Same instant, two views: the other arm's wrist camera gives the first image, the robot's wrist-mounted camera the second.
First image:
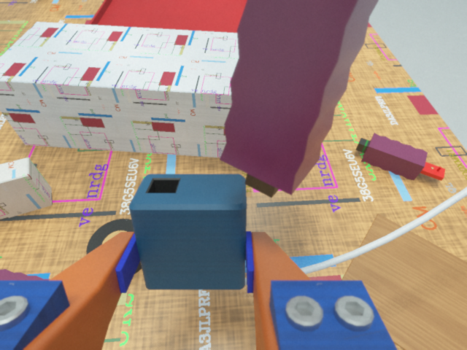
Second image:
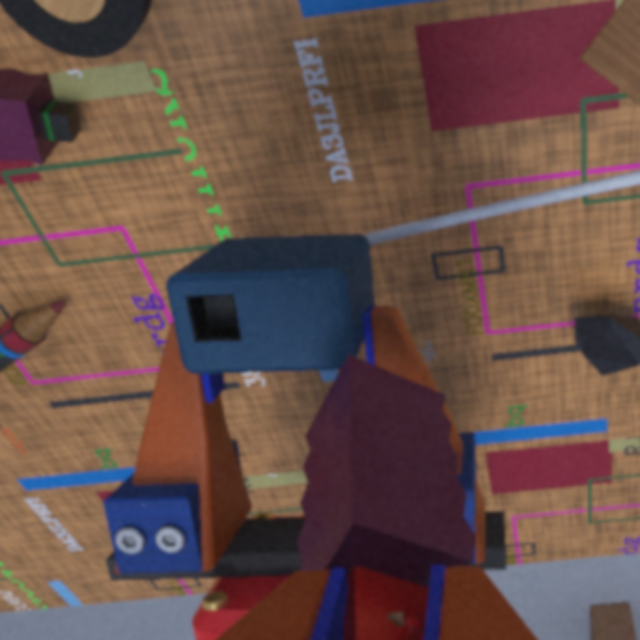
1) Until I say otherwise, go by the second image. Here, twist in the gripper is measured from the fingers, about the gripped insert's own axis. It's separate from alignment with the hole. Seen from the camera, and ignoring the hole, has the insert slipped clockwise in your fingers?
Yes
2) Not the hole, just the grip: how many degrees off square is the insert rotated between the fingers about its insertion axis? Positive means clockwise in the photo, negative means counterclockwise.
32°
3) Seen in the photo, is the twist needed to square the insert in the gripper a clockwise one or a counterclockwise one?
It's a counterclockwise twist.
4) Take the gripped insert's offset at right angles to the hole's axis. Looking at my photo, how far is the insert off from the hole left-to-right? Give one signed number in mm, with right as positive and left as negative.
+29 mm
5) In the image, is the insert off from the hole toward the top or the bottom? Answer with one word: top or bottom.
bottom
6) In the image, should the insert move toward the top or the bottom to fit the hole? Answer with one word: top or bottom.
top
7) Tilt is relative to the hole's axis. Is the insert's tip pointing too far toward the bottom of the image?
No
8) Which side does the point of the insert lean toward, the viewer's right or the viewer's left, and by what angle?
The viewer's left, 9°
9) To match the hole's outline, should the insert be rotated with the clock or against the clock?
against
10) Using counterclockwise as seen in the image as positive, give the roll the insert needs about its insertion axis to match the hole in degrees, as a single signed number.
32
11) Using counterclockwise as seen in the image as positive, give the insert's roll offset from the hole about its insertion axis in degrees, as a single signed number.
-32
